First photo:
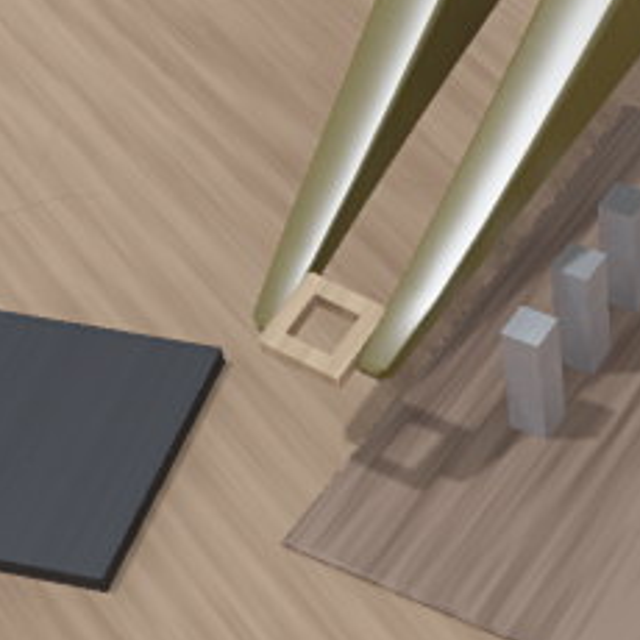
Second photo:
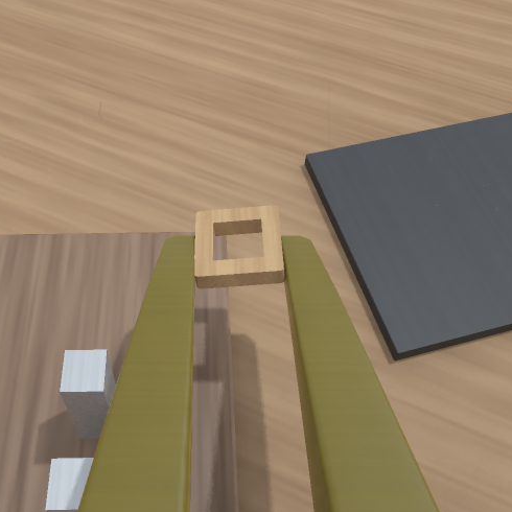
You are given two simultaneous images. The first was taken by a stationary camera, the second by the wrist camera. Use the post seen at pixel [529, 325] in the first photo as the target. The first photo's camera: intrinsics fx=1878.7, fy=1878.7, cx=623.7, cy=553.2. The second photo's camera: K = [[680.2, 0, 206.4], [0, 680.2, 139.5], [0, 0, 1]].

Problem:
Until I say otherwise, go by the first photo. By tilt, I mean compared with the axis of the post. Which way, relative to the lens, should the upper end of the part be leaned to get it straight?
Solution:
Away from the lens
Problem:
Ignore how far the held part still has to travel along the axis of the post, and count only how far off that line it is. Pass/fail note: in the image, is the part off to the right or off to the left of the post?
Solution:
Off to the left
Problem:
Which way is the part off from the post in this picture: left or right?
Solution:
left
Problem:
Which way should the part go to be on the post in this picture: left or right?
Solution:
right
